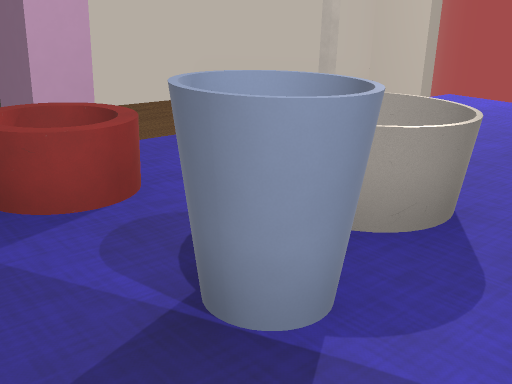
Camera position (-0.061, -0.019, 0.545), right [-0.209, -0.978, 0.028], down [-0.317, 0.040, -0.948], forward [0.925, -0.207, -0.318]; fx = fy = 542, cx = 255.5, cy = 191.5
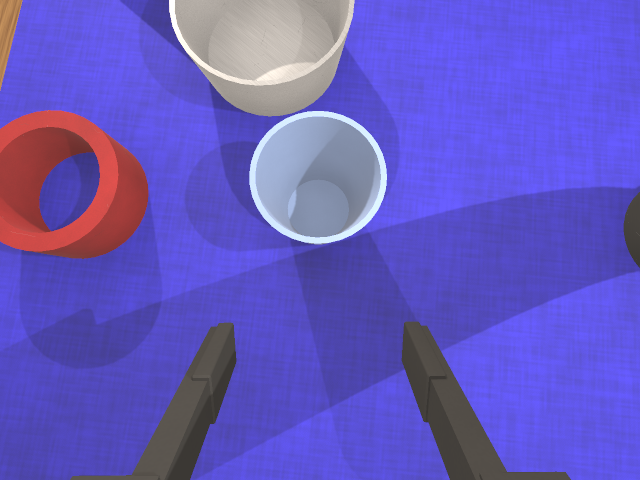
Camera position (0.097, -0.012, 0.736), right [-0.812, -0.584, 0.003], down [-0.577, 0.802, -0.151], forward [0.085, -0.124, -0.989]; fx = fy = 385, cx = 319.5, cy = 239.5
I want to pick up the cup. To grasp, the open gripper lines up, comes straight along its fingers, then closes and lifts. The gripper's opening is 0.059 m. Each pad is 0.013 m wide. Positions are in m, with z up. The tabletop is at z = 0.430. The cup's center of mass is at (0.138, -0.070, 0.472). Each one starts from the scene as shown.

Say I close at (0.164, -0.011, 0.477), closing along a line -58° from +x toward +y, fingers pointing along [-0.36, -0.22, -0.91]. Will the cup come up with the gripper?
No.

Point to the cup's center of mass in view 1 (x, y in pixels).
(271, 201)

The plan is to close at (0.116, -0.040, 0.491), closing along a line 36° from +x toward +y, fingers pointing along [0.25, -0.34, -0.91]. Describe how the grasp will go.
It slips out as the fingers close.
